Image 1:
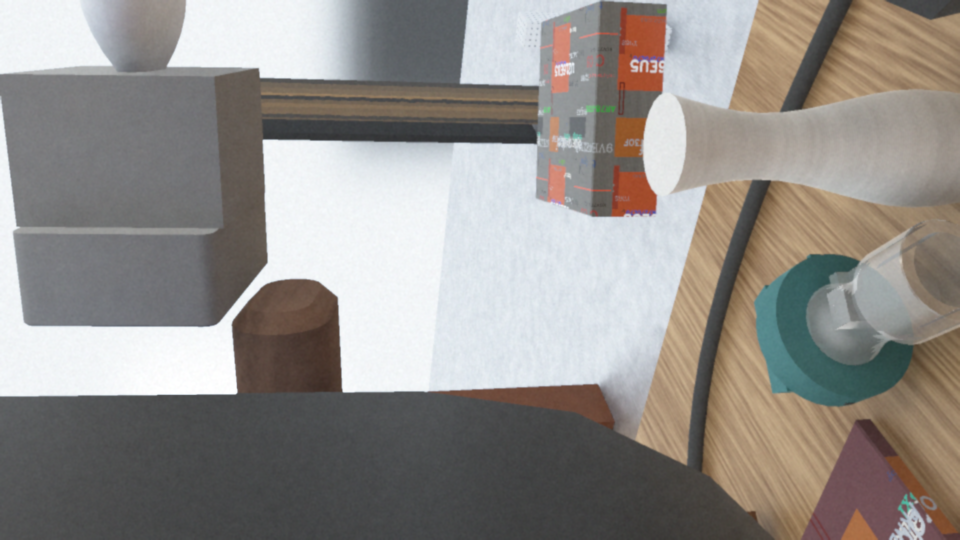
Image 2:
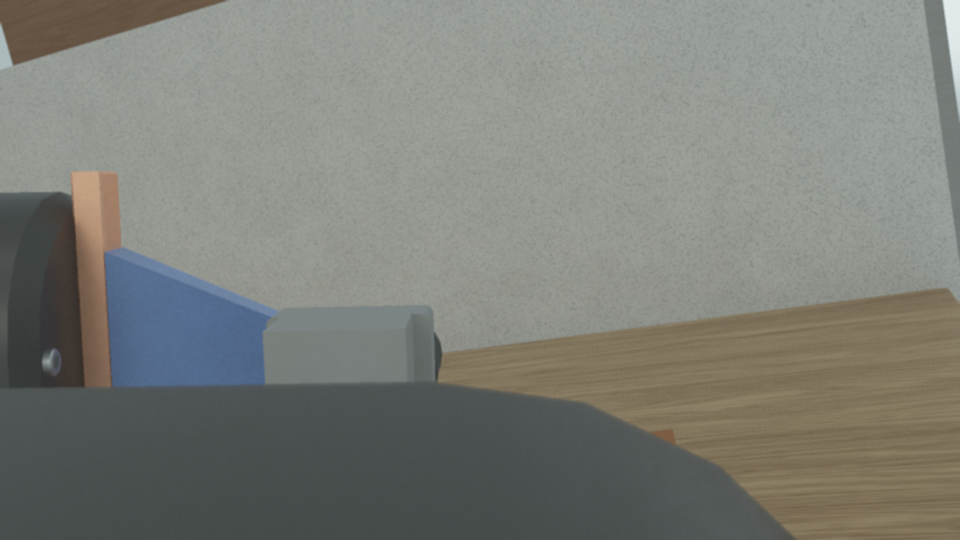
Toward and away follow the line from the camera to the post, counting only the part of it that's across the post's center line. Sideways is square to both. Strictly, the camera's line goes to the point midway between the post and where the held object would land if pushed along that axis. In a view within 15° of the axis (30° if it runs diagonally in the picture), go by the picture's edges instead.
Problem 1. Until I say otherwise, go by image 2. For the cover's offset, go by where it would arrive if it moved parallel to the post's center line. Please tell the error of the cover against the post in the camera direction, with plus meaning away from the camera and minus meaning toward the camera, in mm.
-14.1 mm
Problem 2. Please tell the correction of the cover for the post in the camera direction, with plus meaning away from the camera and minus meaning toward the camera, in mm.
+14.1 mm
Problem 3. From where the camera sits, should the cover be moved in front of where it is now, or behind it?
behind
